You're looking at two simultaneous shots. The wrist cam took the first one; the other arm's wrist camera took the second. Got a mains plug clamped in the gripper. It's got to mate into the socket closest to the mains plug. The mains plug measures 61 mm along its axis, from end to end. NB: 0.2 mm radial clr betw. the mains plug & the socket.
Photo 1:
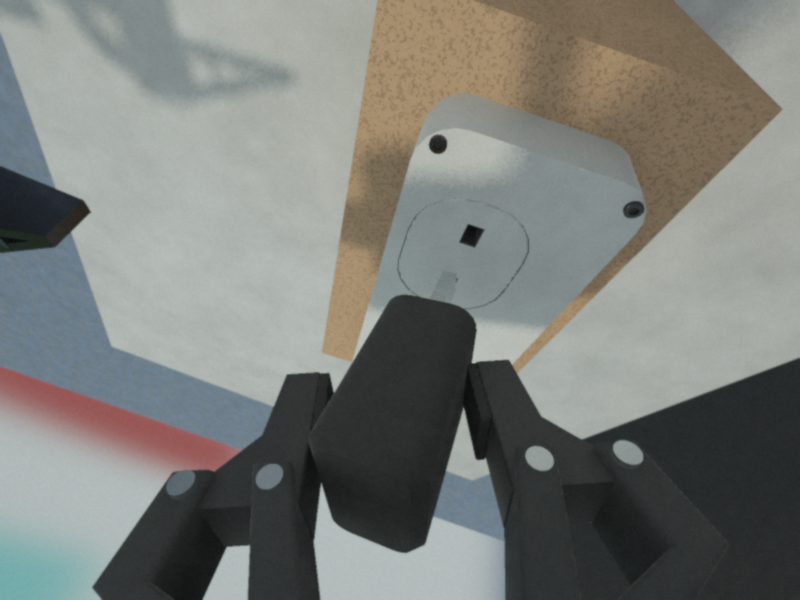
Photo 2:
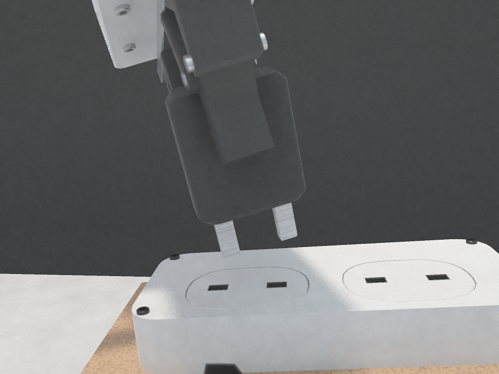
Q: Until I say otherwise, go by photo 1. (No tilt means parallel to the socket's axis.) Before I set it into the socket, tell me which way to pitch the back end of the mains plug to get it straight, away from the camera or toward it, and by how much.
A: Away from the camera by 9°
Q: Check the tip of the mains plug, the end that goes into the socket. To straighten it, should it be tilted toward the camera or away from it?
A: Toward the camera
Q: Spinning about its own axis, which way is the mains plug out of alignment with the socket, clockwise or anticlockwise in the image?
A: It's out anticlockwise.
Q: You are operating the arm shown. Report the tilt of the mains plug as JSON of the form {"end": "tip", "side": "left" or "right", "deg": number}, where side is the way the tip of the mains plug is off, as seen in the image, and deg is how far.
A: {"end": "tip", "side": "right", "deg": 9}
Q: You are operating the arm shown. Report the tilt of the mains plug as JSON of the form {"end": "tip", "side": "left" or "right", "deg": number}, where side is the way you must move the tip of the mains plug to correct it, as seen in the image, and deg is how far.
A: {"end": "tip", "side": "left", "deg": 9}
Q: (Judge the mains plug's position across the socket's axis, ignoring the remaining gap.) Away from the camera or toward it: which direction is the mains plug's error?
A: Away from the camera.
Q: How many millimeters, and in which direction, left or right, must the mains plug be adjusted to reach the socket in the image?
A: 1 mm, right
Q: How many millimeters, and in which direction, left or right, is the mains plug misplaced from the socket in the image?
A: 1 mm, left
